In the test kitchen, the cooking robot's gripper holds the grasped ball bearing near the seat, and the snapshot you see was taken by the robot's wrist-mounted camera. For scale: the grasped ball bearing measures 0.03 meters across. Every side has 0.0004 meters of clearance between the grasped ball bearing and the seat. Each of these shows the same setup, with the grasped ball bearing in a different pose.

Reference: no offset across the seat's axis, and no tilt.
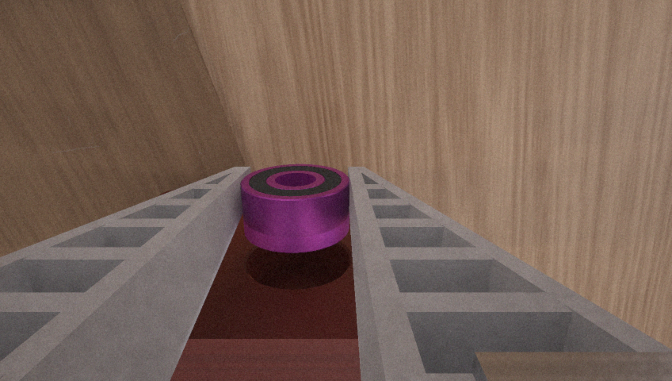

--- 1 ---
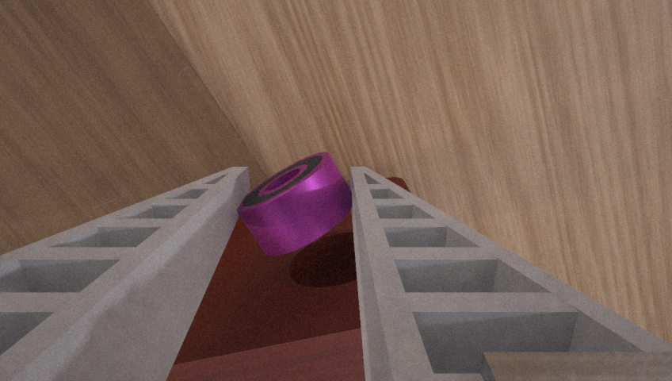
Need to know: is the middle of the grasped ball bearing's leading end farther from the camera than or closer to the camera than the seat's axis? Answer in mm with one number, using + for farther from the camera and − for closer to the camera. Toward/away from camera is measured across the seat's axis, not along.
-0.8
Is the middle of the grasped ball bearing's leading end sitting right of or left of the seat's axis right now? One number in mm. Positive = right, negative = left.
-5.6
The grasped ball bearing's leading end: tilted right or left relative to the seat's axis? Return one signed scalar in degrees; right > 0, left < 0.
16
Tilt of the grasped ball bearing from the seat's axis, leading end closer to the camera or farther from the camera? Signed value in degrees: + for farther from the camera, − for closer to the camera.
-3
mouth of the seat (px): [337, 254]
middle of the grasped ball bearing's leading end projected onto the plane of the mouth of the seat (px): [319, 260]

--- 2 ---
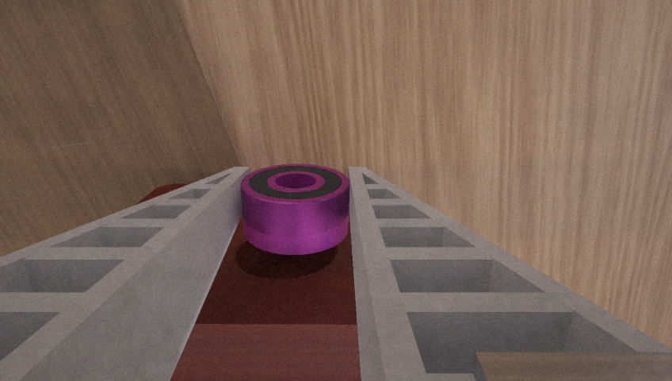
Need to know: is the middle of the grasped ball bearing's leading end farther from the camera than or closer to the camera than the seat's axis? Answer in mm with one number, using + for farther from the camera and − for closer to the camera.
-4.8
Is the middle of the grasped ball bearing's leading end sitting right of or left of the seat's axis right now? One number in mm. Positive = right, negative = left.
3.4
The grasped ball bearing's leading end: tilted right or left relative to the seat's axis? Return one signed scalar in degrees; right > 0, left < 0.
-1
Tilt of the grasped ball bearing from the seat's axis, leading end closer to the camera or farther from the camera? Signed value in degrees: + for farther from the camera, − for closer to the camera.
2
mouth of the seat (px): [286, 249]
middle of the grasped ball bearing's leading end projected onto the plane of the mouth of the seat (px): [297, 256]

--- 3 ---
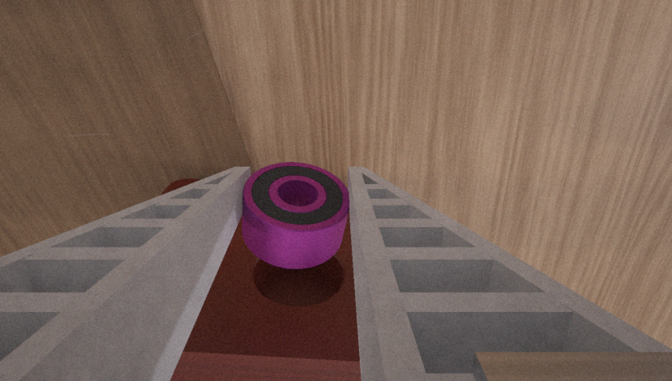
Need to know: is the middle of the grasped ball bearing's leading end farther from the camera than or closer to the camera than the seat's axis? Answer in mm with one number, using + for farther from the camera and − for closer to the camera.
-5.3
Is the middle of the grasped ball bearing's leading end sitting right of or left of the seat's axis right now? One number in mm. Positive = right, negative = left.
-2.4
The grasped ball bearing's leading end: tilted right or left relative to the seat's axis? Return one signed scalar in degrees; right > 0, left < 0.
-4
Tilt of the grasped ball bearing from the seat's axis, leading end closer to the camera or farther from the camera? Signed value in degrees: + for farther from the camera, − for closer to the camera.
9
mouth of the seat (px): [299, 270]
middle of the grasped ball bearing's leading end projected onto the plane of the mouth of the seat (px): [291, 281]

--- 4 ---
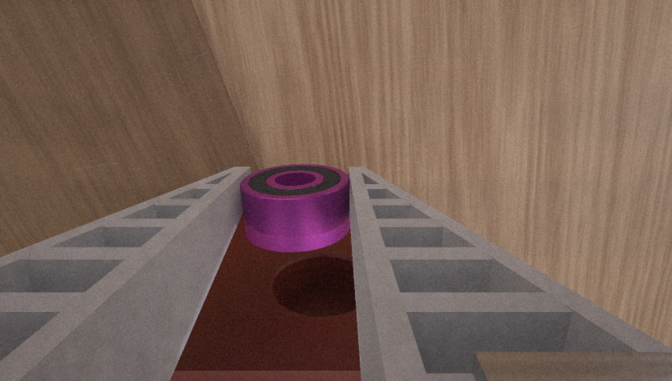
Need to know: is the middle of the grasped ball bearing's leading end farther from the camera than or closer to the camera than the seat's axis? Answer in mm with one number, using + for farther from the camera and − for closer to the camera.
0.7
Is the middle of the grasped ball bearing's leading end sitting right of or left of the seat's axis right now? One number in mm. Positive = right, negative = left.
-6.9
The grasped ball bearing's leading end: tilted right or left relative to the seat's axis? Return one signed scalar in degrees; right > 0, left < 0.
2
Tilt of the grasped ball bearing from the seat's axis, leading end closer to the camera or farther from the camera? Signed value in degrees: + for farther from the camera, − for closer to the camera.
-1
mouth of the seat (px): [322, 281]
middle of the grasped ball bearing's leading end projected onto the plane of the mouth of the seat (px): [300, 280]

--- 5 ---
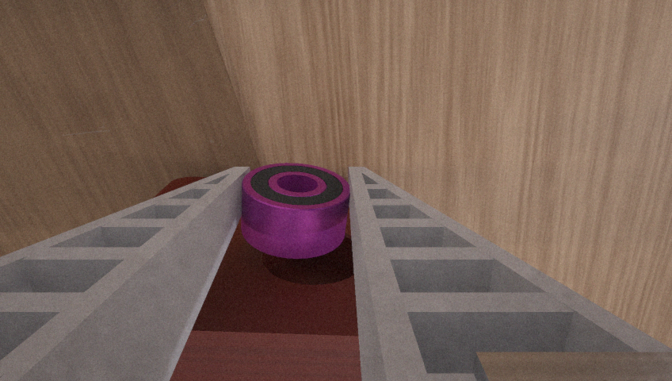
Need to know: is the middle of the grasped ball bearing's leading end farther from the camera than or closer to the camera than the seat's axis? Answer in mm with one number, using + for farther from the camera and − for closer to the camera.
-0.1
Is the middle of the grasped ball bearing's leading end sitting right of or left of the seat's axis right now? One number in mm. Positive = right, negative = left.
-5.9
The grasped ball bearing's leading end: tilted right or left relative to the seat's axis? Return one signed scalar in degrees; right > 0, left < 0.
-4
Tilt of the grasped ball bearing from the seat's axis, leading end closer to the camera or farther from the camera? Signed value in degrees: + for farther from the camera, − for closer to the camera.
3
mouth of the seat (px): [313, 252]
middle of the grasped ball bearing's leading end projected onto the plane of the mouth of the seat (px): [293, 252]

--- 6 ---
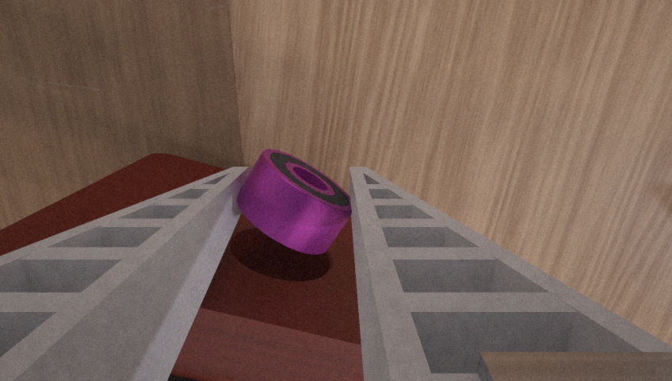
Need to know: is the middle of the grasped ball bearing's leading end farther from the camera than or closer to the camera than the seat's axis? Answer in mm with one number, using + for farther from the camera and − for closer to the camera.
-3.4
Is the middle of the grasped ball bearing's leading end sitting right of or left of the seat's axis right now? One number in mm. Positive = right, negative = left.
-1.7
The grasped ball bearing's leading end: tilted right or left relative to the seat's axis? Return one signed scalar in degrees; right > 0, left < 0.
-17
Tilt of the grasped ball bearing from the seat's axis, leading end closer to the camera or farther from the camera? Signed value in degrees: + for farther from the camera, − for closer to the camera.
-2
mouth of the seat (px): [282, 249]
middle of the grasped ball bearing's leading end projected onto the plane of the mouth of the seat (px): [275, 253]

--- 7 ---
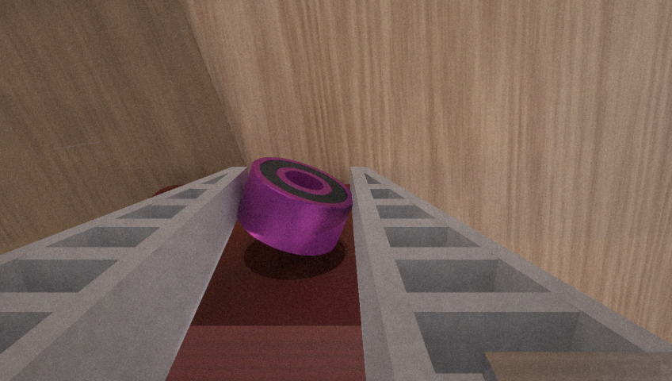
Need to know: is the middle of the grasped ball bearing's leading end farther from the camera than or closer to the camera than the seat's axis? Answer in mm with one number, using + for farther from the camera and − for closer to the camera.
-2.7
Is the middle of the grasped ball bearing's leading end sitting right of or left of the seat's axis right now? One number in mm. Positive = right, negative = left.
-1.7
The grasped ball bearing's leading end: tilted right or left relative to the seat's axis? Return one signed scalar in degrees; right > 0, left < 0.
-21
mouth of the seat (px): [295, 249]
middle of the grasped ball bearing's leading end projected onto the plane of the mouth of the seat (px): [289, 254]
